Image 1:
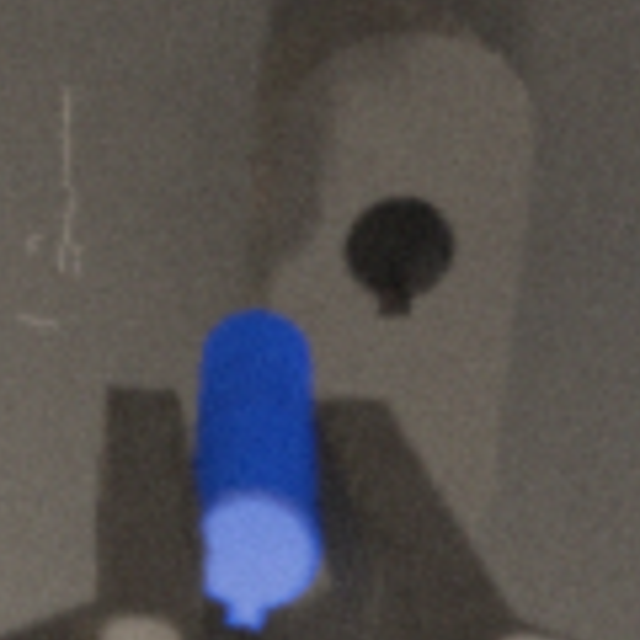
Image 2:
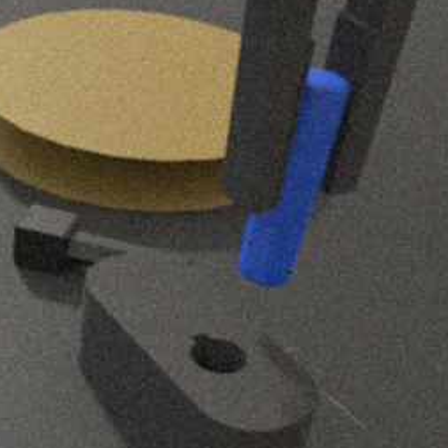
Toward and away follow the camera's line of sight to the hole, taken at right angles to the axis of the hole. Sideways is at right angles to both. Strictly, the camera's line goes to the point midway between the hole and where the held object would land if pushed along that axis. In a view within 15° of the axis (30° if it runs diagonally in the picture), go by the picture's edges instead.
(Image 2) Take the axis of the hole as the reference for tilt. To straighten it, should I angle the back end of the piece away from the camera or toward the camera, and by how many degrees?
Toward the camera, 7 degrees
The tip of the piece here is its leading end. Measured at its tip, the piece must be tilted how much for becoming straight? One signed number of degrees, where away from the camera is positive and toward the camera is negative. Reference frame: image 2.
+7°
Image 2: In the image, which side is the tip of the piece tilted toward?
Left
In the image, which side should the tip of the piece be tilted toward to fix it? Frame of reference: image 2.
Right
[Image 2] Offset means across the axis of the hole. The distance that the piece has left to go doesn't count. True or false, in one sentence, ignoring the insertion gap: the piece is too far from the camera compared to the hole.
True, it is too far from the camera.
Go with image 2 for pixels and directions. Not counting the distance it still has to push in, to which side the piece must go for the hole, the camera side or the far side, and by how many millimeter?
To the camera side, 16 mm.
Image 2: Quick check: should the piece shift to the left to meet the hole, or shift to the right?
It should shift to the left.
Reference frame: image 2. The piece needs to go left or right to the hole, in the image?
Left
